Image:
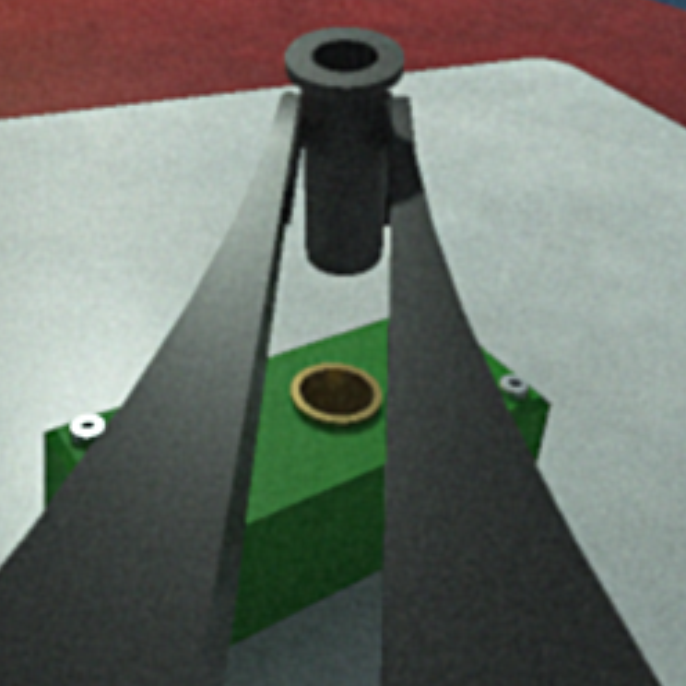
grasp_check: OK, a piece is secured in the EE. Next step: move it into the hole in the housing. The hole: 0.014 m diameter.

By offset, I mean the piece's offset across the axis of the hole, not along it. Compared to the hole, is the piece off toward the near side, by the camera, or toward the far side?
Toward the near side, 24.3 mm.

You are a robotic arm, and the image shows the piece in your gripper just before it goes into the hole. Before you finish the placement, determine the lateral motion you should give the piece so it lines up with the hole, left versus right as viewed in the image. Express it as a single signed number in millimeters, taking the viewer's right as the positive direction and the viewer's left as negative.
+1.8 mm

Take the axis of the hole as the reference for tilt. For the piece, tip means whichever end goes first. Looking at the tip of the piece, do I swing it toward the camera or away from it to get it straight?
Toward

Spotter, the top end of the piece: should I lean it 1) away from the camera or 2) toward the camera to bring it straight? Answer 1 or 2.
1

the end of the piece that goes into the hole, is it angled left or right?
right

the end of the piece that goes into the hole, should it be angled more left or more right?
left
